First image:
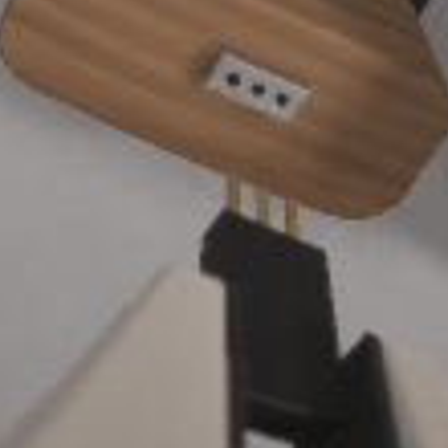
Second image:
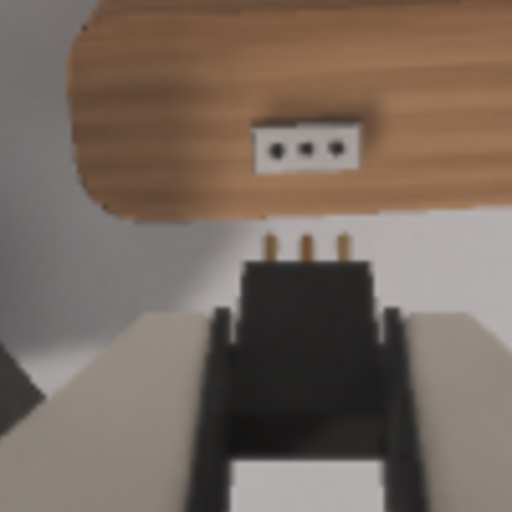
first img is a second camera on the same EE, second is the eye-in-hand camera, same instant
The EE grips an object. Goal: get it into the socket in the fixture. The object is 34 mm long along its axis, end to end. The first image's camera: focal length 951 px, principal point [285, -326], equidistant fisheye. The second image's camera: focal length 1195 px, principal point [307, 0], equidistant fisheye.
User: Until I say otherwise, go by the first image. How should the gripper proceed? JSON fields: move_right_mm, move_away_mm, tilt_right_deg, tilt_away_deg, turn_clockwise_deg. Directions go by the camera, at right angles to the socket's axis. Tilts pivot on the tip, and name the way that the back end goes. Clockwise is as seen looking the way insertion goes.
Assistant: {"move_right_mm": 0.0, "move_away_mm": 0.1, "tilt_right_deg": 0, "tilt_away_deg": 0, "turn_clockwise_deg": -3}
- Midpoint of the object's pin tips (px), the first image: [261, 192]
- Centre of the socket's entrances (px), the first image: [257, 91]
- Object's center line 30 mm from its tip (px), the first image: [270, 391]
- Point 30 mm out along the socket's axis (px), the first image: [262, 228]
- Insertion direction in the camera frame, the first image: [-0.04, -0.07, 1.00]
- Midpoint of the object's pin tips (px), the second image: [307, 239]
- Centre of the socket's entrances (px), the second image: [307, 150]
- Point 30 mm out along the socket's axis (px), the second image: [307, 269]
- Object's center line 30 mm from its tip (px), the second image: [307, 411]
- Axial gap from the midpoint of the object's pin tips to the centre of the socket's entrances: 0.024 m
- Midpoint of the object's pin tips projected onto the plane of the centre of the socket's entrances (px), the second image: [307, 151]
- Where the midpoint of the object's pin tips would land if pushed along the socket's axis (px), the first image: [257, 90]
